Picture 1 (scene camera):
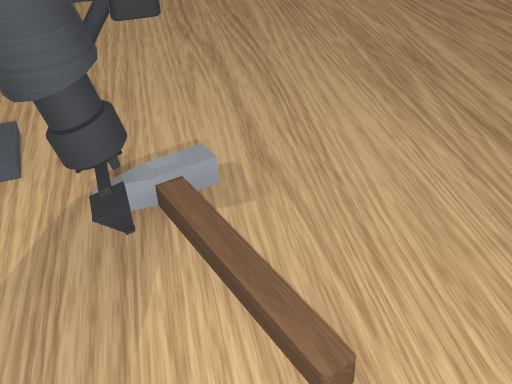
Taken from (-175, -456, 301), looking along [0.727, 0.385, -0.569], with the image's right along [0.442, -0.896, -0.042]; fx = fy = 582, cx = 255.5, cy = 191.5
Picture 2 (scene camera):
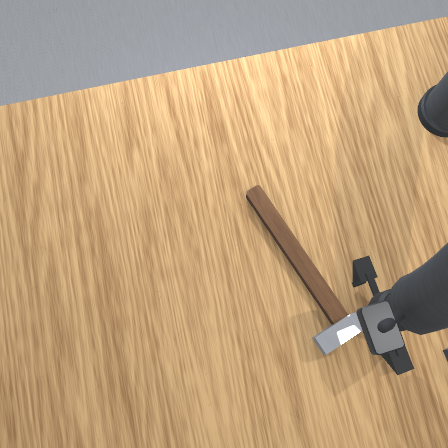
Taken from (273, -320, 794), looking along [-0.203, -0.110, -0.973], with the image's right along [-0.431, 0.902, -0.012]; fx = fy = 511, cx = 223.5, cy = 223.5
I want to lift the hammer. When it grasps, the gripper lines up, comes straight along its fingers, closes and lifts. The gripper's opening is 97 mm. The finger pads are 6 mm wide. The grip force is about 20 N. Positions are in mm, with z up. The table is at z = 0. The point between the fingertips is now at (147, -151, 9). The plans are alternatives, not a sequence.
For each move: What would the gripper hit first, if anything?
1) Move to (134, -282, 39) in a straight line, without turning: The hammer
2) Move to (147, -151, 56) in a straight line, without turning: Nothing
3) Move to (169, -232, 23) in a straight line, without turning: The hammer
